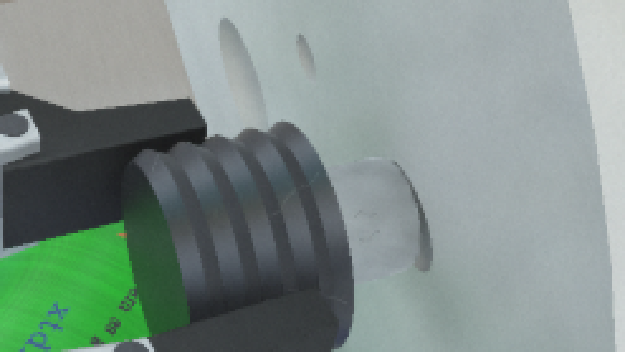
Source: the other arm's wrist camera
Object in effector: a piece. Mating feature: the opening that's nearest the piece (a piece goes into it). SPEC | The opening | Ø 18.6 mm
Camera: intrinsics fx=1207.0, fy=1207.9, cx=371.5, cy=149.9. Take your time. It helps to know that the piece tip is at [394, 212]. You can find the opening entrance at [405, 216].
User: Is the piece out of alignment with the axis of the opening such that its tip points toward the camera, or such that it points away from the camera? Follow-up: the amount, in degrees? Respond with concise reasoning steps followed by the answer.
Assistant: If it were straight, the piece would be seen about 73° from end-on
It's seen about 67° from end-on
Its rear end leans 73 - 67 = 6° toward the camera, so its tip points away from the camera
So: away, 6 deg
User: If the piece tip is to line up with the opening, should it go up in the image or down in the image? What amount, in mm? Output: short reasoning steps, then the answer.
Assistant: Tip at [394, 212], opening at [405, 216]
Gap along the axis ≈ 2.1 mm
Pushed straight in, it lands at [406, 208]
Its miss has a component of 6.8 px up in the image
Scale that way ≈ 6.39 px/mm
Offset = 6.8 / 6.39 = 1.1 mm
So: down, 1.1 mm
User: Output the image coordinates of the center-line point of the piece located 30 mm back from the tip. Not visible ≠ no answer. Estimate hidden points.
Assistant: [211, 258]
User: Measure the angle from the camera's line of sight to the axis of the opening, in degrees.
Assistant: 73 deg
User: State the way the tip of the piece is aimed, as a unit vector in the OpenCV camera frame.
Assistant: [0.90, -0.20, 0.39]
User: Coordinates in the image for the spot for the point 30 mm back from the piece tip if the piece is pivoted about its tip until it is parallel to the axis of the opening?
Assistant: [212, 276]
